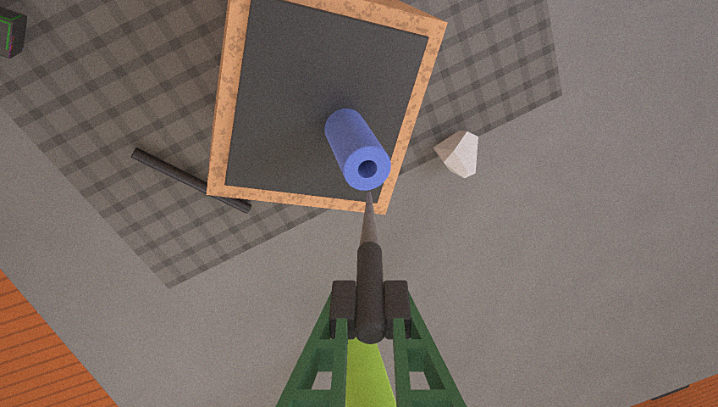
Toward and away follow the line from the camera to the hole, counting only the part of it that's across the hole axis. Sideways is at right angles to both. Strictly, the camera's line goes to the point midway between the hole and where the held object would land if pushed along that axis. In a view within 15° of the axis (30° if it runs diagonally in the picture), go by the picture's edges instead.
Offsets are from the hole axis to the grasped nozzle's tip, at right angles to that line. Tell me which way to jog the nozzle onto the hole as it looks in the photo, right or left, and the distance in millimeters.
Right, 4.5 millimeters
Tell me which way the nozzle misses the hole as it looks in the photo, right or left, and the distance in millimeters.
Left, 4.5 millimeters
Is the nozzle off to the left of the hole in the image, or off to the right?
It's off to the left.
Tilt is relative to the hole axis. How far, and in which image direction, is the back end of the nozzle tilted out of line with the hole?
13° to the left
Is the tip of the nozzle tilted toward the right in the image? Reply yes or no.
yes
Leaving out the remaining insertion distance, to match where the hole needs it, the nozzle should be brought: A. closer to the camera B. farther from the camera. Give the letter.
A
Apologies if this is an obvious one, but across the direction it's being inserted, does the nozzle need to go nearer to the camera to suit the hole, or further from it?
nearer
